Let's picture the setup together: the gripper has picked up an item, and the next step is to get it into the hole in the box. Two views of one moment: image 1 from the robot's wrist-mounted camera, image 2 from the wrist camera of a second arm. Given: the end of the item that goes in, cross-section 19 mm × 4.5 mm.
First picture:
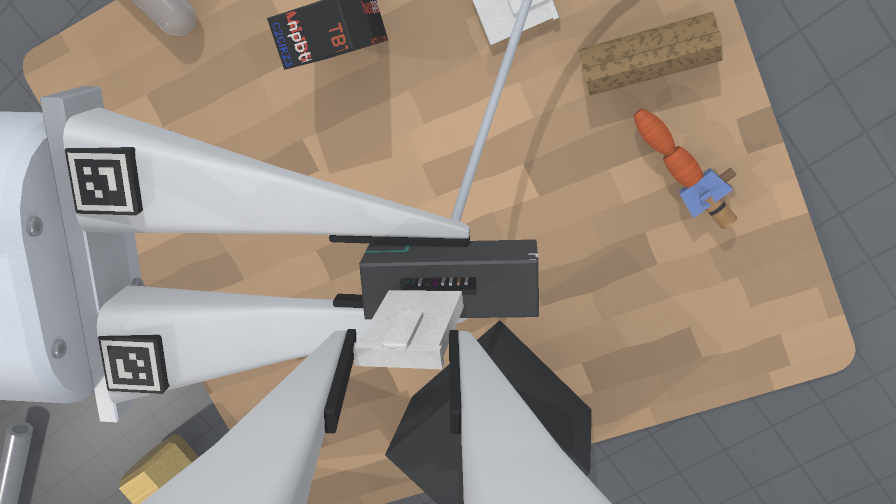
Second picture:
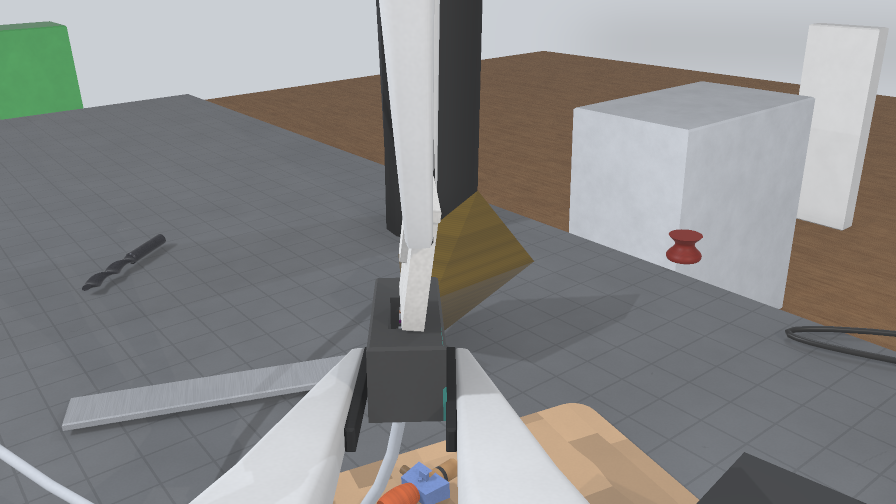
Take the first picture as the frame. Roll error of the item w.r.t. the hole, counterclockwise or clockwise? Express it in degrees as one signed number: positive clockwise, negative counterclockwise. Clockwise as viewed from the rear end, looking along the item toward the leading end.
-2.6

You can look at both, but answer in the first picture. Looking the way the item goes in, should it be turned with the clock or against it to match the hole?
With it

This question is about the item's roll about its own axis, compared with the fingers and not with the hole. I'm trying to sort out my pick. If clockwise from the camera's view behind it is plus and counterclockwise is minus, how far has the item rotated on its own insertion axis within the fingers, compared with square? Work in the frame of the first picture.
-7.3°

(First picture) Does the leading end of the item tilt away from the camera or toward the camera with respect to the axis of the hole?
Toward

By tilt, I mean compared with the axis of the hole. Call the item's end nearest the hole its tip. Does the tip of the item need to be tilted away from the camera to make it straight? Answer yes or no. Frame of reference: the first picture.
yes

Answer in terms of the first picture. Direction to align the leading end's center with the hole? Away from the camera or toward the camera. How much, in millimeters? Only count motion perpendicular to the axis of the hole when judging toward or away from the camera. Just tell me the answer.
Toward, 3.0 mm

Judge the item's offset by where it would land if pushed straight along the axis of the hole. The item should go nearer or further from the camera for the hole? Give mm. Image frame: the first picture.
Nearer, 3.0 mm.

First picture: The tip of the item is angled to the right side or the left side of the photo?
It is angled to the right side.
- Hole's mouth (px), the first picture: (438, 286)
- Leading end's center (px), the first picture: (426, 297)
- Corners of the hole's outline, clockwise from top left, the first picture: (399, 278), (476, 276), (476, 294), (400, 296)
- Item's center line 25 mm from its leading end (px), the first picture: (398, 354)
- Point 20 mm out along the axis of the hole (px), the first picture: (430, 320)
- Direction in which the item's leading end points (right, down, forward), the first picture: [0.22, -0.46, 0.86]
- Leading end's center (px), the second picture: (410, 308)
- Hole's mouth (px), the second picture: (400, 312)
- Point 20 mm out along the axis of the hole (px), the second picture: (398, 223)
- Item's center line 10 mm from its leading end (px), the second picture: (415, 267)
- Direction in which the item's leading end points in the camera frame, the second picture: [-0.13, 0.90, 0.42]
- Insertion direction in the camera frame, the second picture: [0.00, 0.96, 0.28]
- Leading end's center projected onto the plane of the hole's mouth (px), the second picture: (410, 316)
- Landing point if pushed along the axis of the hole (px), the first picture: (427, 295)

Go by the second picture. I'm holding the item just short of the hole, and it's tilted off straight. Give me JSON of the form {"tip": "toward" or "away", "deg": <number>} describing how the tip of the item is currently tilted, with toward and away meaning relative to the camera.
{"tip": "away", "deg": 9.1}
